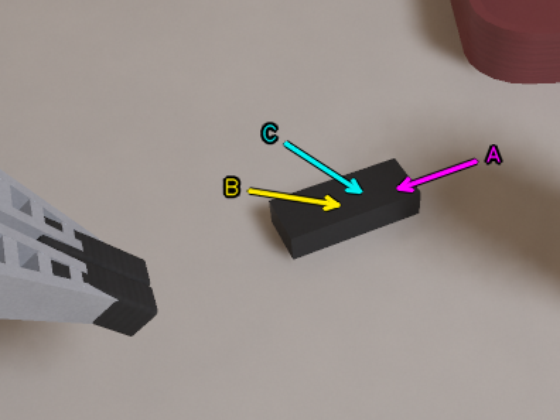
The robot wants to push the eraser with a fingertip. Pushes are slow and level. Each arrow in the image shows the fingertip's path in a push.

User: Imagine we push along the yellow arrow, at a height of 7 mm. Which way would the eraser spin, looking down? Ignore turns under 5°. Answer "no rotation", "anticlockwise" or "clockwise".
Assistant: anticlockwise
